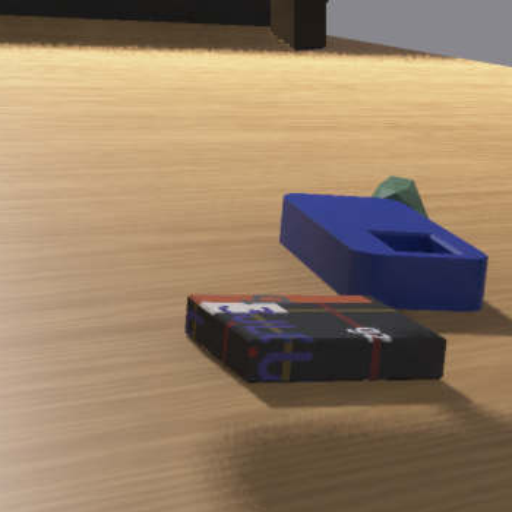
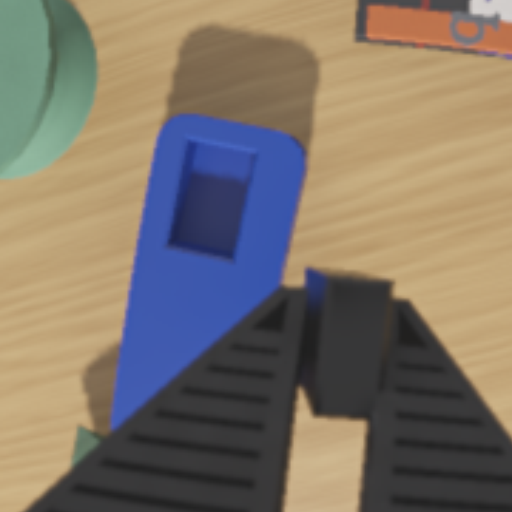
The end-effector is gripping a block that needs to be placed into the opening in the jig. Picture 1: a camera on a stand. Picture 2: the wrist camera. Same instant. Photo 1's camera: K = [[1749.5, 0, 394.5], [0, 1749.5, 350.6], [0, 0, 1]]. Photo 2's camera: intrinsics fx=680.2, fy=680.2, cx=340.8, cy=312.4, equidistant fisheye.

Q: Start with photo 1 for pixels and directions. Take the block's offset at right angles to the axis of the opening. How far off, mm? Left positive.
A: 33 mm
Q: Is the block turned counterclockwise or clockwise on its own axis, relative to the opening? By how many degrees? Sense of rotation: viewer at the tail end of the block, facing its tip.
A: 7° counterclockwise
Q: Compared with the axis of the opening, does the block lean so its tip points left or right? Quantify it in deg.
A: 5° right
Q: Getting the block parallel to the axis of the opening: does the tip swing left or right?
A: left
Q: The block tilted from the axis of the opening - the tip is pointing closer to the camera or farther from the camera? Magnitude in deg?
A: 10° farther
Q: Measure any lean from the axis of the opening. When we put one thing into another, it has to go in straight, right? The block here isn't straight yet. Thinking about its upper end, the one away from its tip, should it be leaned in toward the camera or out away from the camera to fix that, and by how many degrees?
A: Out away from the camera, 10 degrees.
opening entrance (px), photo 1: [414, 242]
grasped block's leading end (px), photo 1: [298, 42]
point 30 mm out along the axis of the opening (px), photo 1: [427, 122]
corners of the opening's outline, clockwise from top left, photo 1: [369, 230], [429, 233], [460, 253], [398, 250]
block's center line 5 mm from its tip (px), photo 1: [297, 22]
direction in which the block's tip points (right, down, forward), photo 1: [-0.02, 0.91, 0.41]
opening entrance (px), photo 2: [209, 199]
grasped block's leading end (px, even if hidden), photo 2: [324, 320]
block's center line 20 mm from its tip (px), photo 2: [341, 337]
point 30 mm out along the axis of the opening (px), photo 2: [174, 208]
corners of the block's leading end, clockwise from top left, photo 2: [309, 270], [349, 274], [340, 369], [300, 366]
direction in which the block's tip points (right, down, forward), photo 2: [-0.13, -0.10, 0.99]
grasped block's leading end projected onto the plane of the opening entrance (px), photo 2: [334, 274]
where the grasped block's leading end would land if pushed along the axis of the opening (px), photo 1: [281, 227]
